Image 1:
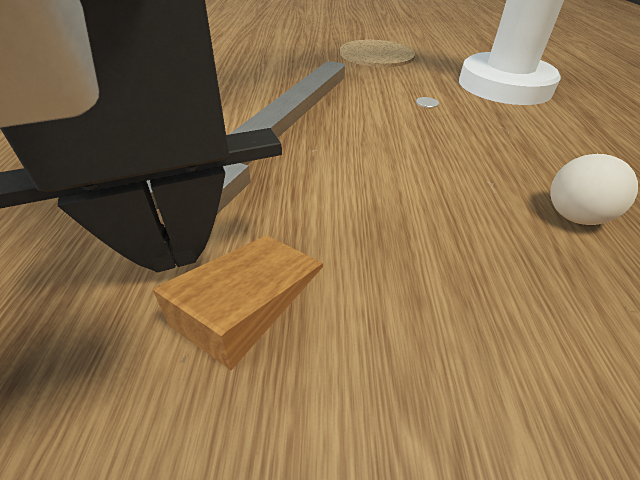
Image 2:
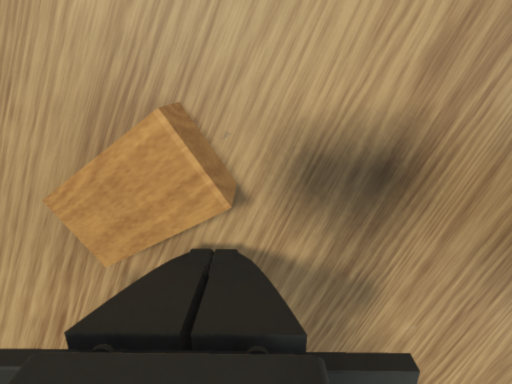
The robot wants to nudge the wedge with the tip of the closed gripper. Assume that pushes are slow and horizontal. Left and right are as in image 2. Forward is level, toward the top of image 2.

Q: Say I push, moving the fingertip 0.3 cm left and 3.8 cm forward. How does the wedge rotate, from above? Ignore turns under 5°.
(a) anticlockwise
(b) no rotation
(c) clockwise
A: a
